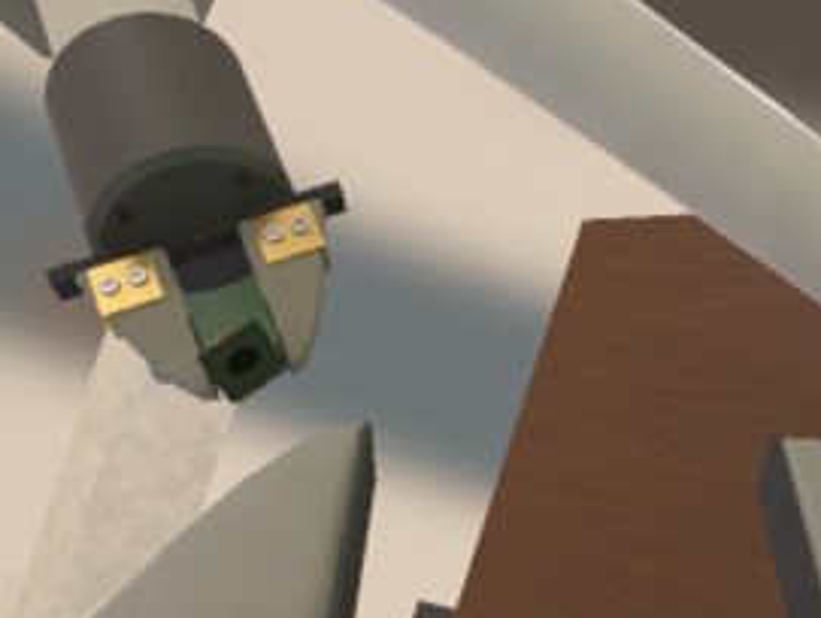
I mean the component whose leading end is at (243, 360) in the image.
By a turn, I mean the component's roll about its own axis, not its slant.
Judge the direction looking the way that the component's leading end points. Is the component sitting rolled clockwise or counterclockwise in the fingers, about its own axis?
clockwise
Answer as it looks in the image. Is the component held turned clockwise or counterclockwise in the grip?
counterclockwise
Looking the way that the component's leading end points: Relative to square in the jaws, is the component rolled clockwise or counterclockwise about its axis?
clockwise
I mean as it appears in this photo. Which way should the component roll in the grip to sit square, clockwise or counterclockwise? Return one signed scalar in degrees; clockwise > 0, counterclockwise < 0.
16.0
